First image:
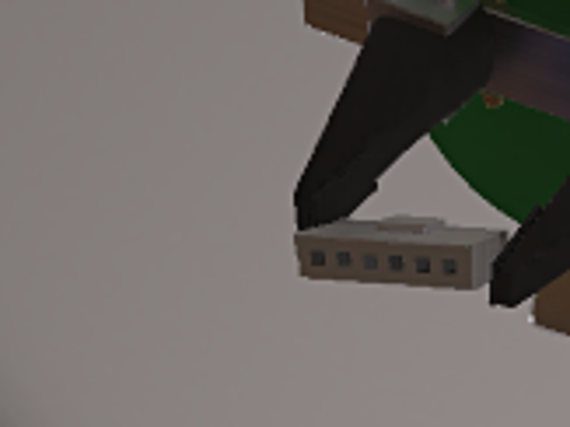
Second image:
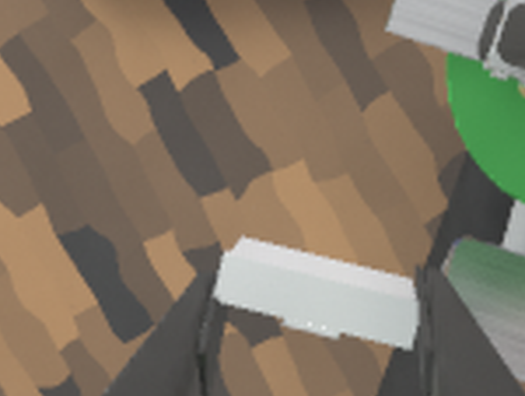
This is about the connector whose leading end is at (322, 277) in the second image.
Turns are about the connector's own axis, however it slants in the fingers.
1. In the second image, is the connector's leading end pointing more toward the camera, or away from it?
away
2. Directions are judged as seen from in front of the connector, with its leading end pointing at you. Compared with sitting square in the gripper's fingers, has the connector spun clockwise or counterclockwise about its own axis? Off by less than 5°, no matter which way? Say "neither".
counterclockwise
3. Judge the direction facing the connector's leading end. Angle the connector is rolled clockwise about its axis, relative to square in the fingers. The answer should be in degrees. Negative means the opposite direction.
-15.2
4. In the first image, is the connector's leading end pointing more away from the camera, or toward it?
toward
